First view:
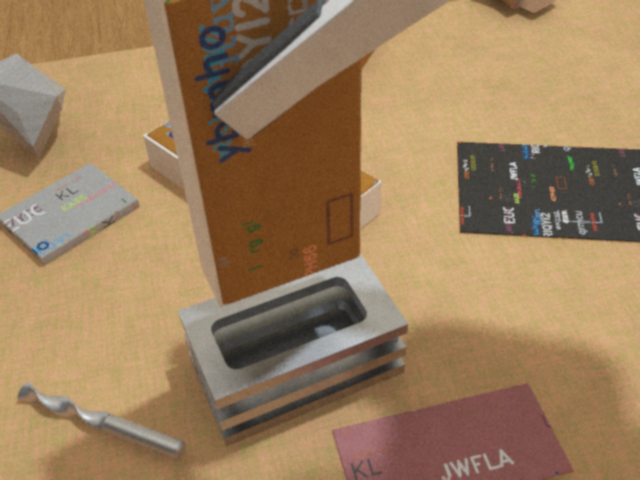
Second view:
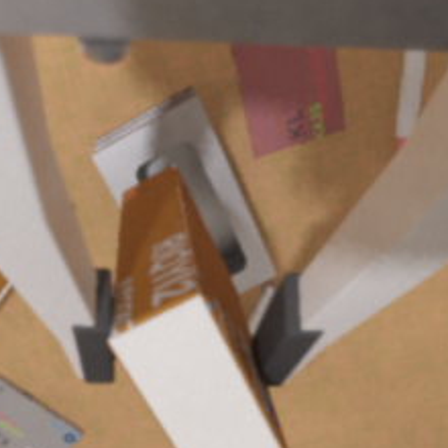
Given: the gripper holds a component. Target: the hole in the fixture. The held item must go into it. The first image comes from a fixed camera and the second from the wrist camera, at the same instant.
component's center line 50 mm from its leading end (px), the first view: (271, 159)
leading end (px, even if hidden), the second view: (181, 246)
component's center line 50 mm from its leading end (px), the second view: (189, 297)
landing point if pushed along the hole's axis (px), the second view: (178, 224)
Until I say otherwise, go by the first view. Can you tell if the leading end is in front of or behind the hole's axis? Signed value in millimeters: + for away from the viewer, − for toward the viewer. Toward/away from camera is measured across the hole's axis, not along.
6.7
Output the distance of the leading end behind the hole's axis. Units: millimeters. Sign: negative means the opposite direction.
6.7
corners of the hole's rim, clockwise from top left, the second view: (131, 169), (190, 136), (250, 267), (196, 294)
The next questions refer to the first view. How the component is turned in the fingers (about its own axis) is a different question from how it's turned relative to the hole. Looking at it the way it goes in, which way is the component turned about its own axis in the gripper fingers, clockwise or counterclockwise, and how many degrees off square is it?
30° counterclockwise
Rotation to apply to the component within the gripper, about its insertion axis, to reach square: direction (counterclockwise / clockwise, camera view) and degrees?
clockwise, 30°
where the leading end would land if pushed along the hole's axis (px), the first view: (286, 307)
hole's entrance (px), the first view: (289, 320)
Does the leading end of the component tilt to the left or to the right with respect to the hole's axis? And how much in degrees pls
0°
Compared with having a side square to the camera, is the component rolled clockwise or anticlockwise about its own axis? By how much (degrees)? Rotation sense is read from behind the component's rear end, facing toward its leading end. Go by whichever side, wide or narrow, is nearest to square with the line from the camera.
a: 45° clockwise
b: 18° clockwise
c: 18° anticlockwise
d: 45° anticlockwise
c
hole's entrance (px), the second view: (193, 220)
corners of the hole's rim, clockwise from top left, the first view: (207, 323), (342, 273), (371, 318), (229, 373)
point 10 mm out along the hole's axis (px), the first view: (287, 304)
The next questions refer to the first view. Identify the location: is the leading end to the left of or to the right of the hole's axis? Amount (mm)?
left, 0.5 mm
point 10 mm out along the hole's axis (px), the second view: (195, 227)
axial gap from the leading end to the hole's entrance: 27.5 mm
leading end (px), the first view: (282, 261)
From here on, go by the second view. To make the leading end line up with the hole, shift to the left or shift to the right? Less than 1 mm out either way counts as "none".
right
